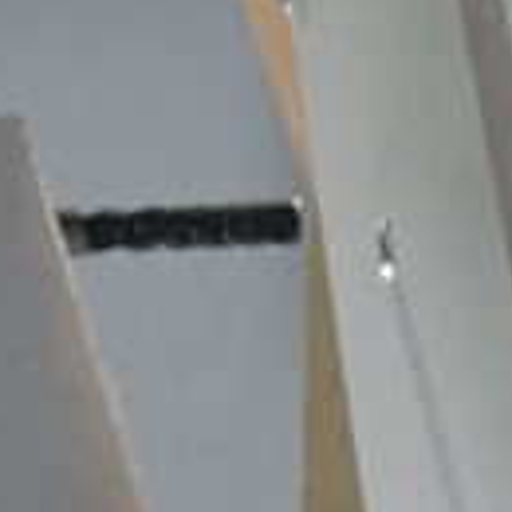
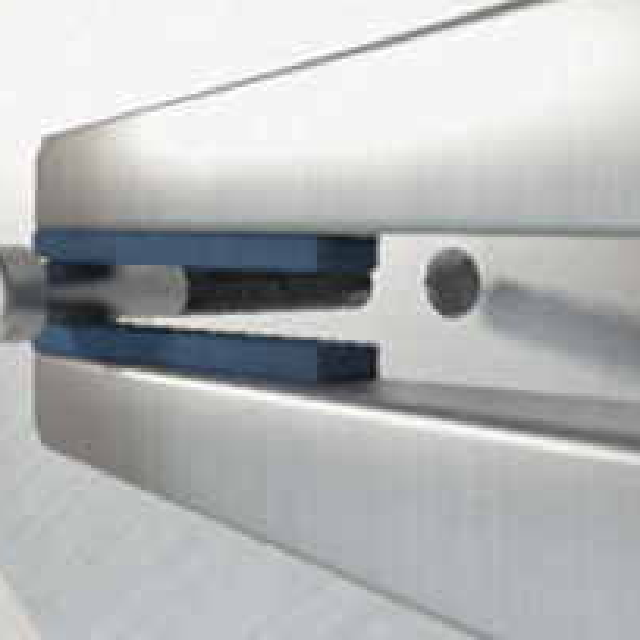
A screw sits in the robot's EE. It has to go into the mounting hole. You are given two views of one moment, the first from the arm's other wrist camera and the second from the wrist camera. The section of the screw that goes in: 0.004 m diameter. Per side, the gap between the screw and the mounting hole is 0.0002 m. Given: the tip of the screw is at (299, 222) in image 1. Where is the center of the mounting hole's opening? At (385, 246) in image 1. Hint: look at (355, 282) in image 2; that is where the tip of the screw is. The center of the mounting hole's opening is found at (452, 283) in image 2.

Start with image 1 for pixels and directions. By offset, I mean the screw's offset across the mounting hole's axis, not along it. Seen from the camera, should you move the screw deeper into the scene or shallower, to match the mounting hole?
Shallower

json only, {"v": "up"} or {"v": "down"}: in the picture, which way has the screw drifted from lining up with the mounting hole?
{"v": "up"}

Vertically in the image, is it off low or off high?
High

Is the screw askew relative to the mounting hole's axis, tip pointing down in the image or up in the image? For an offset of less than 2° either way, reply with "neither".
neither

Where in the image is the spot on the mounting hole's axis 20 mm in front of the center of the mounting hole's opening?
(121, 260)

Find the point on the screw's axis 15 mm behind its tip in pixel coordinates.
(104, 231)

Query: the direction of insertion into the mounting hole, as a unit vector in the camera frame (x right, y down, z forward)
[1.00, -0.06, -0.05]

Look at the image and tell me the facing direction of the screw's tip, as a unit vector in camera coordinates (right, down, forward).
[1.00, -0.05, -0.07]

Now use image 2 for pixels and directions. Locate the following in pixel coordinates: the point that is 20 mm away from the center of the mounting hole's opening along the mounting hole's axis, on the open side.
(239, 289)

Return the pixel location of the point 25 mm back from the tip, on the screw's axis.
(64, 292)

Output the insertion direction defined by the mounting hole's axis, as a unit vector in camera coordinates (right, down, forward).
[0.83, 0.00, 0.55]

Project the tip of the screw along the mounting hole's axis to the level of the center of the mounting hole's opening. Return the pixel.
(412, 281)

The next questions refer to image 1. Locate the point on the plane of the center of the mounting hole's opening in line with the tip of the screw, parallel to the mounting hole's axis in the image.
(375, 218)
